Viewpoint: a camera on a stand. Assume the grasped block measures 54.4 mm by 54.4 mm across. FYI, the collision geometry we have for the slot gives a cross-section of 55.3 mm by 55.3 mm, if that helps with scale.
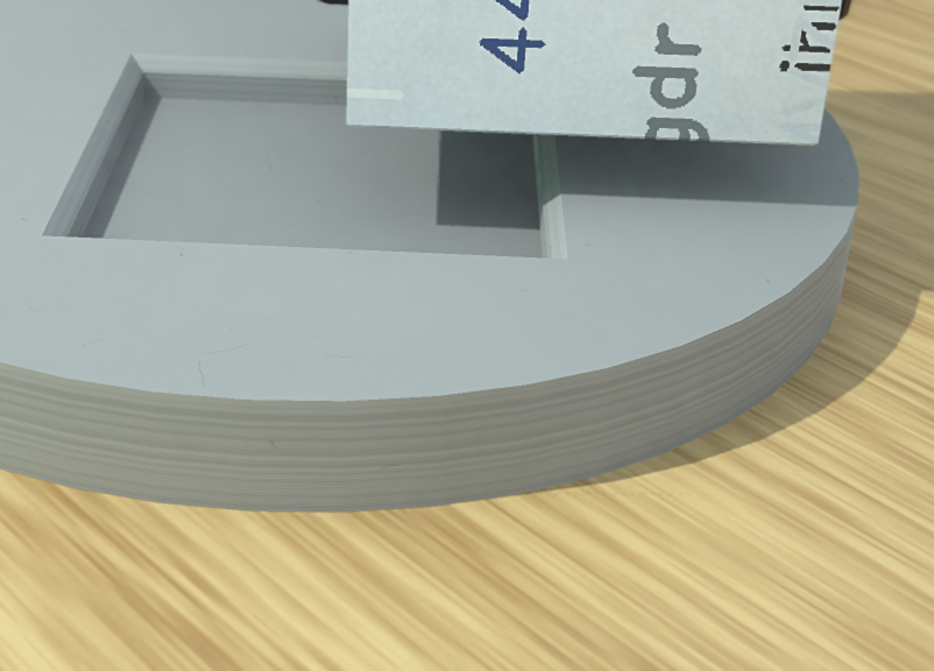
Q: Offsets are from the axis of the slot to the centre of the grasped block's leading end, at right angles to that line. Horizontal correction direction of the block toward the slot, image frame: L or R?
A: L

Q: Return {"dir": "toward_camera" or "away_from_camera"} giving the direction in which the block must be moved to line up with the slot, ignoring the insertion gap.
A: {"dir": "toward_camera"}

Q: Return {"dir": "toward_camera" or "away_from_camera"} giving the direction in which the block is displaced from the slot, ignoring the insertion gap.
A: {"dir": "away_from_camera"}

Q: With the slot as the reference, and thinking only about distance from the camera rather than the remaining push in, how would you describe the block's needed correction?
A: Closer to the camera
